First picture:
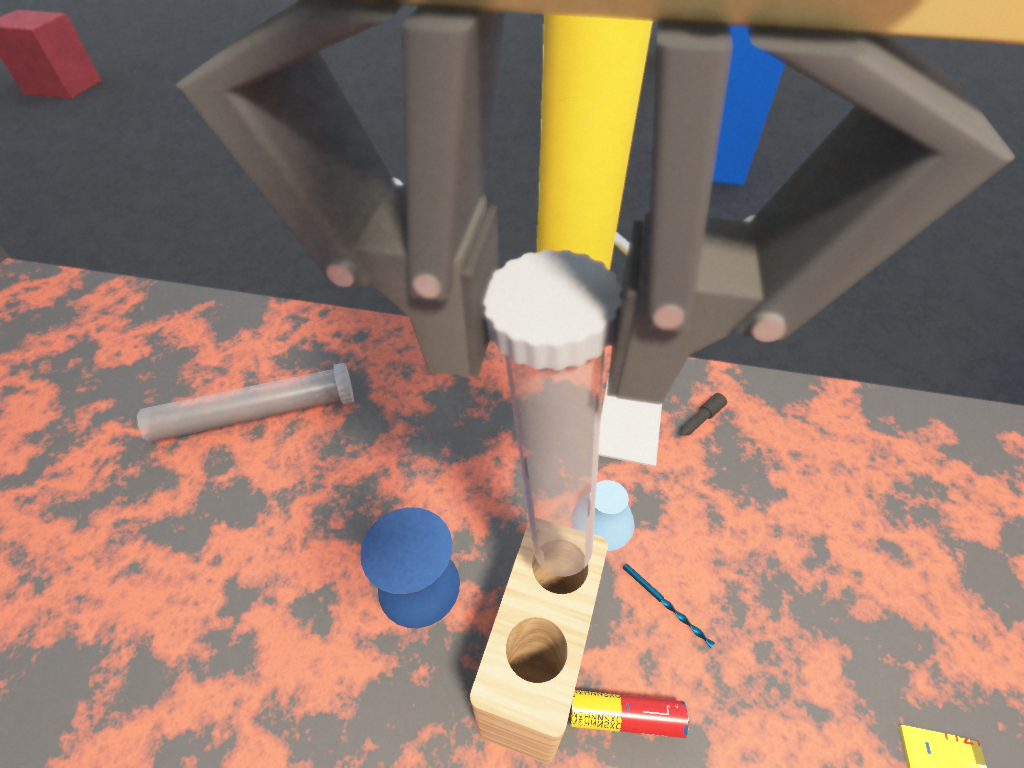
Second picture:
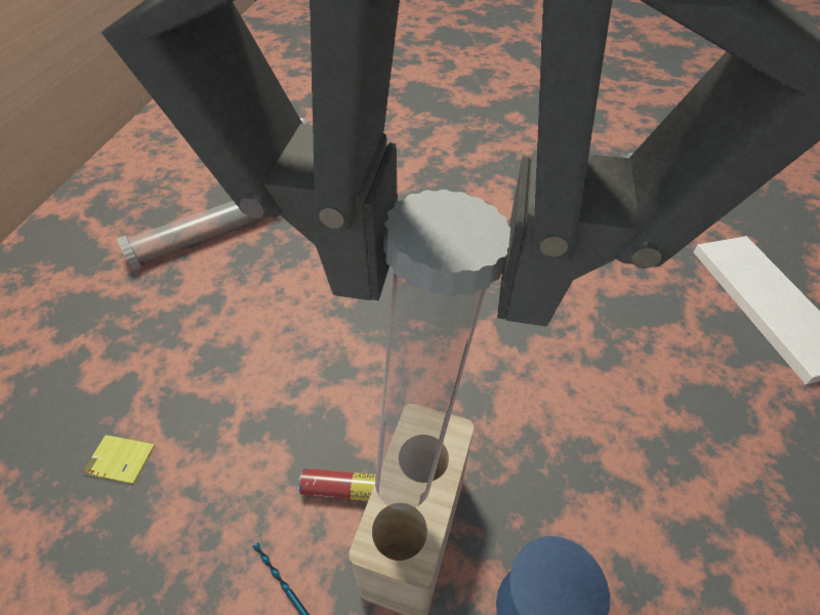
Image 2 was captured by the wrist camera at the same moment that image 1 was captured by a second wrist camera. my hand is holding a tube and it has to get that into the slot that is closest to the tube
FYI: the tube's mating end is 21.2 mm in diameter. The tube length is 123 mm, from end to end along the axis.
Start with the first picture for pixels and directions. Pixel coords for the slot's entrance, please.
(560, 566)
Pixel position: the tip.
(562, 548)
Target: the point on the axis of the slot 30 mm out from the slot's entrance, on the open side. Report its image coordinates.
(565, 533)
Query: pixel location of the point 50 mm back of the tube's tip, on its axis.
(559, 481)
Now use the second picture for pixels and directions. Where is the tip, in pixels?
(402, 483)
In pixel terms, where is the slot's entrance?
(399, 530)
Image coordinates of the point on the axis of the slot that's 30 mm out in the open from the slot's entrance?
(398, 505)
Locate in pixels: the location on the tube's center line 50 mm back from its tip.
(415, 414)
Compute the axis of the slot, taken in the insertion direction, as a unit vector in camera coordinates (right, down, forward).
[0.00, 0.65, 0.76]
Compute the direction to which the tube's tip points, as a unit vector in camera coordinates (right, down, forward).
[-0.09, 0.67, 0.73]
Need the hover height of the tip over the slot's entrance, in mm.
33 mm
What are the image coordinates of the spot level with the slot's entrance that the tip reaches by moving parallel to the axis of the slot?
(403, 513)
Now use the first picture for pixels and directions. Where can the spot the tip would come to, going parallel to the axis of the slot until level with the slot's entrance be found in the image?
(557, 582)
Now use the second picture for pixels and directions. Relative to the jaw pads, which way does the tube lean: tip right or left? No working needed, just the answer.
left
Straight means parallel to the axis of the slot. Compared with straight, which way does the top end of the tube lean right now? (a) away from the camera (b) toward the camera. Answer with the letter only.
a
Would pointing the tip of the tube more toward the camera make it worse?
Yes
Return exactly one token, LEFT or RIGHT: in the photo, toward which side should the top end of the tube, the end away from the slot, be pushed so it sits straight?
LEFT
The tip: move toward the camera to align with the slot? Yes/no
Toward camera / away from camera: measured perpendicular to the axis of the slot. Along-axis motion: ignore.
yes
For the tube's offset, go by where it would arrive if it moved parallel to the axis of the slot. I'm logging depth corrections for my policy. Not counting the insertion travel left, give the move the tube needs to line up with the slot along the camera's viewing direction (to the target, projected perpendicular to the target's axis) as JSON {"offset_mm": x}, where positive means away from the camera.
{"offset_mm": -7}
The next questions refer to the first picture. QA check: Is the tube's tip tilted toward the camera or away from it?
The tip is tilted 3.1° away from the camera.
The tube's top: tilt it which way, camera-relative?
Away from the camera.
